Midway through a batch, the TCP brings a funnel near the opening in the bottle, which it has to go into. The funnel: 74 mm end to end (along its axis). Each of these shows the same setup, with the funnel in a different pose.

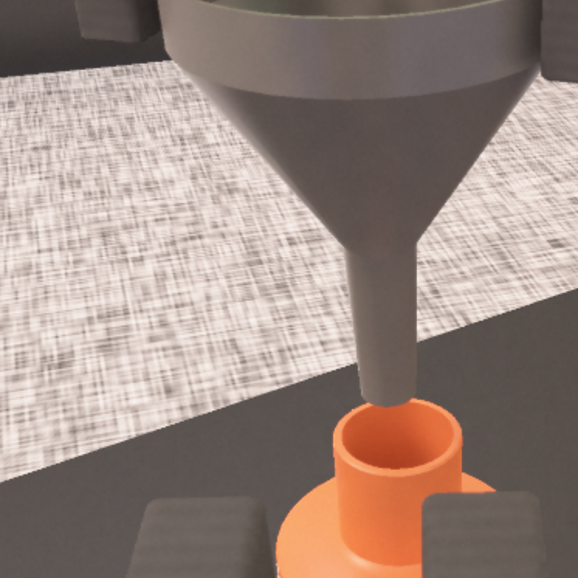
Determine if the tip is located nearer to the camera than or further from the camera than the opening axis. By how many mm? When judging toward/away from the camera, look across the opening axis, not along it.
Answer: Nearer, 1.3 mm
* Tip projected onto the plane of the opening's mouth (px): (390, 438)
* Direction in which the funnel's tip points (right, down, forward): [0.01, 0.82, 0.57]
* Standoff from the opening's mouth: 10.4 mm

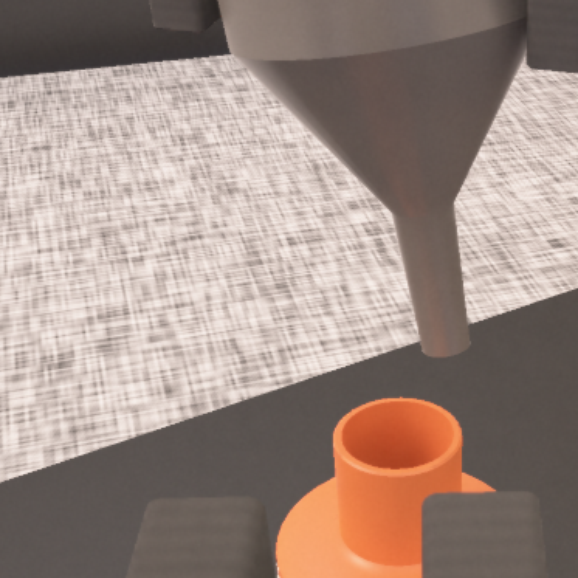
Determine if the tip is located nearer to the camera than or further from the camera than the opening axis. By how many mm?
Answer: Further, 27.2 mm
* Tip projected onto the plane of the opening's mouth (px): (446, 351)
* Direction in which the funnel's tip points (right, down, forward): [0.14, 0.88, 0.45]
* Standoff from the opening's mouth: 1.1 mm

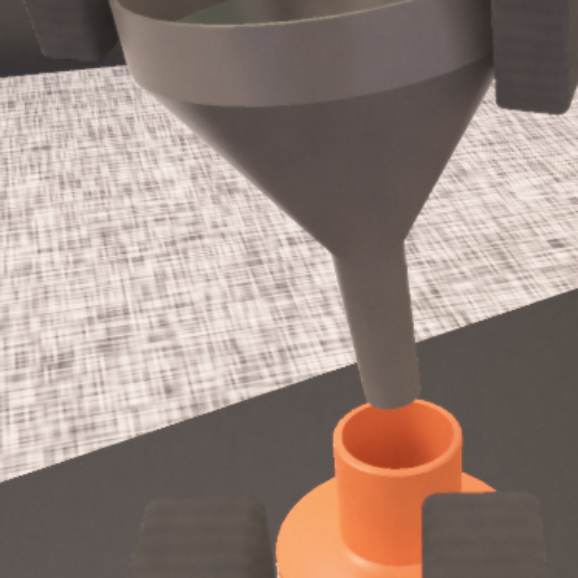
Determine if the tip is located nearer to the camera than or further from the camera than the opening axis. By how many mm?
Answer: Nearer, 2.5 mm
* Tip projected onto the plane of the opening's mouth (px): (394, 442)
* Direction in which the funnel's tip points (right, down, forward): [0.10, 0.82, 0.57]
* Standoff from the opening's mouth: 10.8 mm

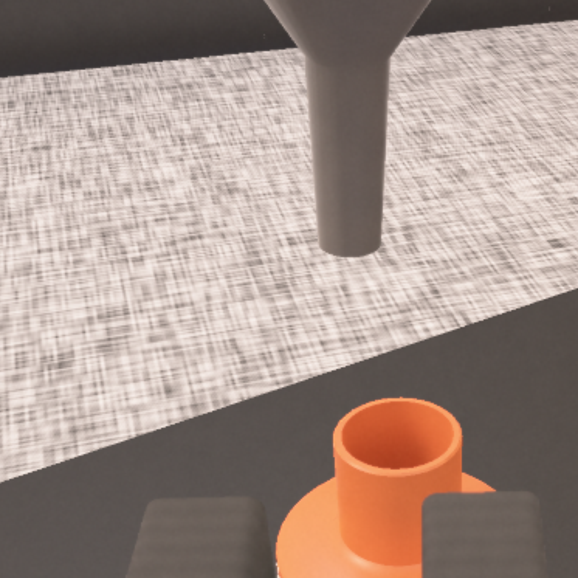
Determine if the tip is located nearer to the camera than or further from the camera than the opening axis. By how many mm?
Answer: Nearer, 8.1 mm
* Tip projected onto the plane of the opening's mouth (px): (362, 463)
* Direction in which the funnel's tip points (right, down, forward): [-0.05, 0.82, 0.57]
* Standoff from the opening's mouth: 43.6 mm

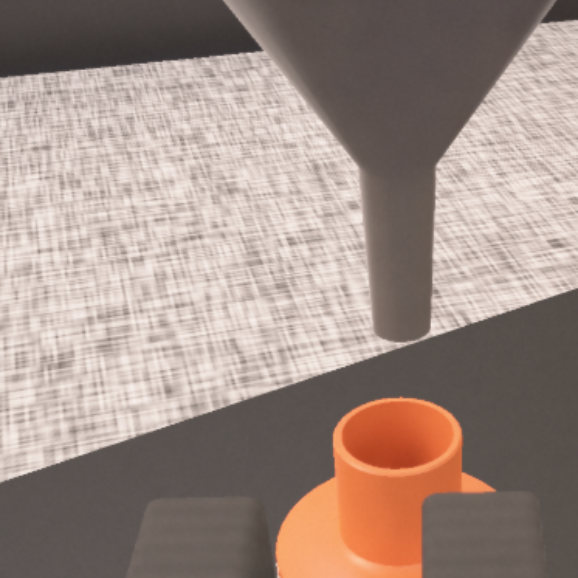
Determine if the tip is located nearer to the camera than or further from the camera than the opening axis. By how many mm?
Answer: Nearer, 3.3 mm
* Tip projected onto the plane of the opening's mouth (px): (405, 444)
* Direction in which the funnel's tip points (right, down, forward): [-0.01, 0.82, 0.57]
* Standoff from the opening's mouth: 25.0 mm

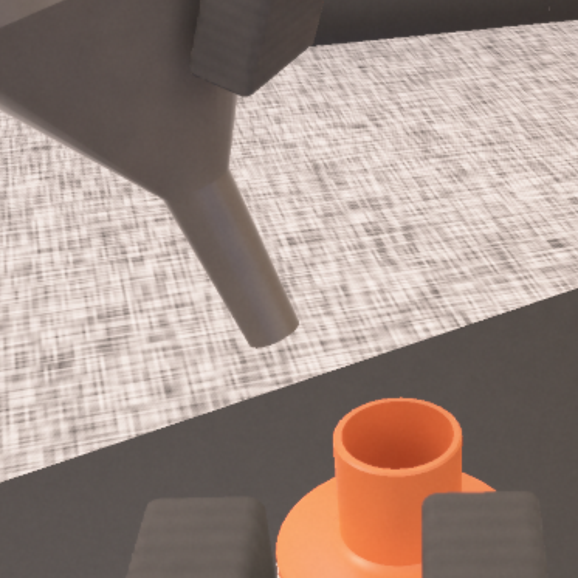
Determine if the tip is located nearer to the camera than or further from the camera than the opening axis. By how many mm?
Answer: Further, 7.4 mm
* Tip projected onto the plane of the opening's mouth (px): (282, 417)
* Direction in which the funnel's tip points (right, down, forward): [0.36, 0.81, 0.45]
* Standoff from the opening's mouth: 18.6 mm

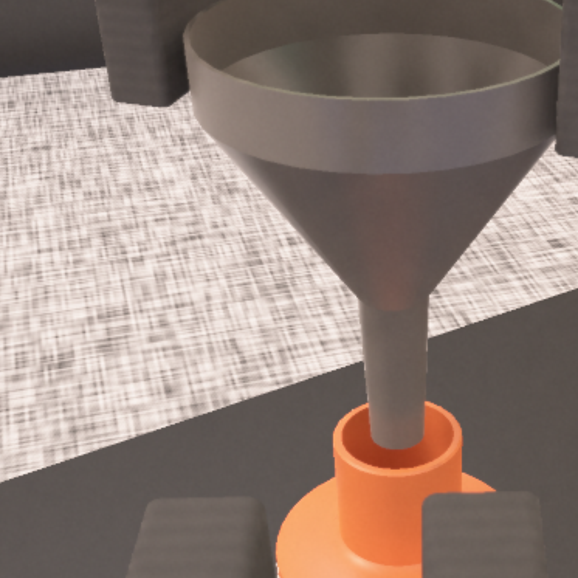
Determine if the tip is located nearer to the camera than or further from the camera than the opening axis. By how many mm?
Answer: 0.0 mm
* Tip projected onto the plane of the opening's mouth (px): (397, 433)
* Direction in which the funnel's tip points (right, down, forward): [-0.01, 0.82, 0.57]
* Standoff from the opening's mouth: 0.1 mm

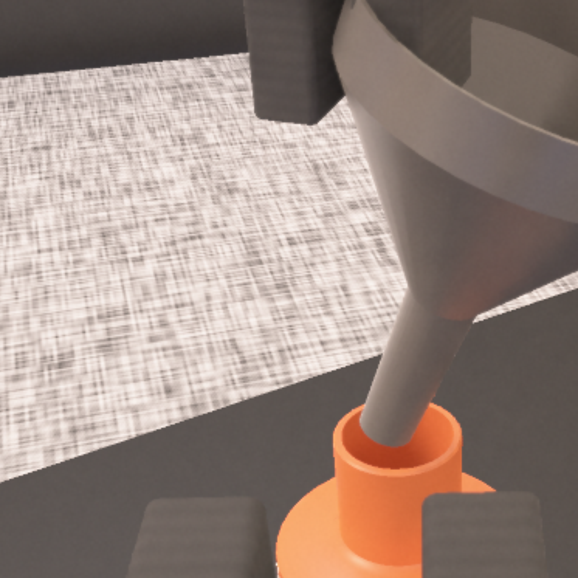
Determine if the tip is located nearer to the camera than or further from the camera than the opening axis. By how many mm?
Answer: Nearer, 6.2 mm
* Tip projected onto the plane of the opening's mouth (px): (387, 455)
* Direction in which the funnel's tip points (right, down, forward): [-0.36, 0.73, 0.59]
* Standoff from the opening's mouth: 6.3 mm
